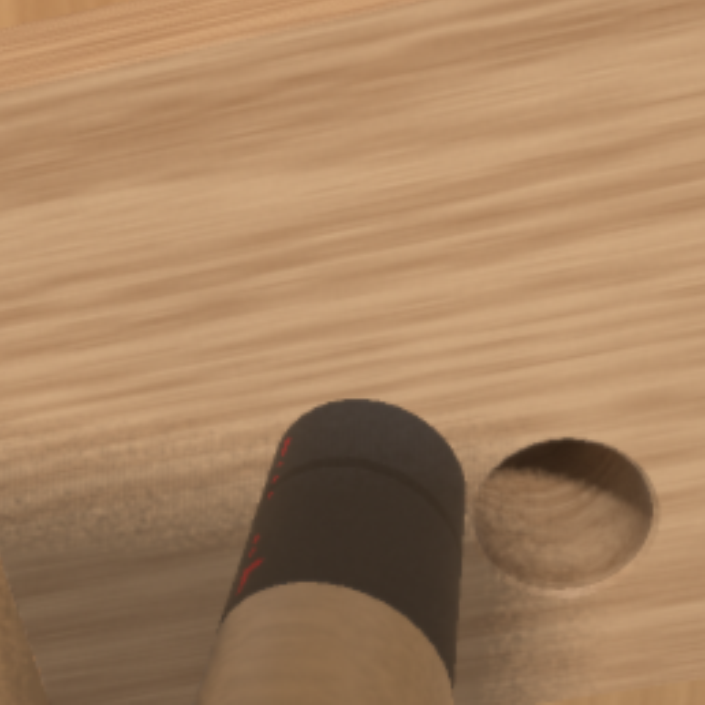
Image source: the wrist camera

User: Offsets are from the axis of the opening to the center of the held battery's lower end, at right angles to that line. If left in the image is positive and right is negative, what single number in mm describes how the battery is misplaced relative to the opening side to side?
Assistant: +18.2 mm
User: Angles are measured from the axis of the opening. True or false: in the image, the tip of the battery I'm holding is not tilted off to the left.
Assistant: True
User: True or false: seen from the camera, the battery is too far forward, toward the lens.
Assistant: True
